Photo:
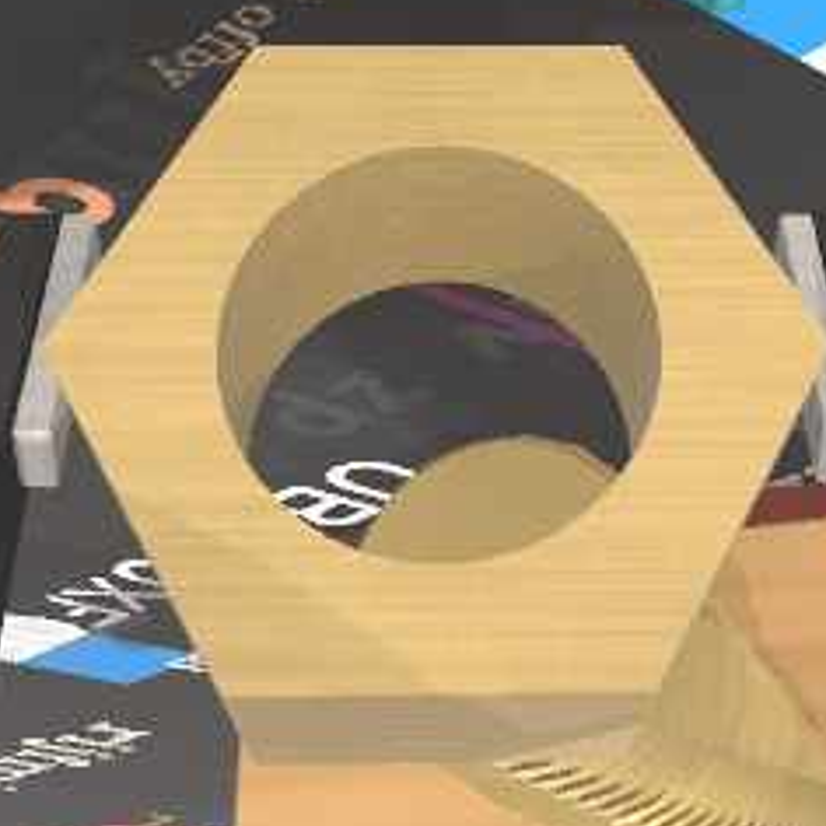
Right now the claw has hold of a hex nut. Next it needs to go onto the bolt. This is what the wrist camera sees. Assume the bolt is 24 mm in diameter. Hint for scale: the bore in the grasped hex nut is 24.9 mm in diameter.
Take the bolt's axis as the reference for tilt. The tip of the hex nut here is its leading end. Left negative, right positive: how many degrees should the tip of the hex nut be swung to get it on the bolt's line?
19°
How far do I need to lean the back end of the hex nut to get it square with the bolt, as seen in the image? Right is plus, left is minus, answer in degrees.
-19°
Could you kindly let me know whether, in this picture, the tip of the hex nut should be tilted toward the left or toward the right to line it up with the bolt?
The tip should be tilted toward the right.
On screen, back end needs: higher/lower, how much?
Higher, 3°
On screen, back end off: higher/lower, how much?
Lower, 3°
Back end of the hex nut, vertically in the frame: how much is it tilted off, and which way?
3°, down
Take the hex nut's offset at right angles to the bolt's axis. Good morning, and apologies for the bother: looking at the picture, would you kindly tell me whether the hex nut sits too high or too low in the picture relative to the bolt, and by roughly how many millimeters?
Too high, by 5 mm
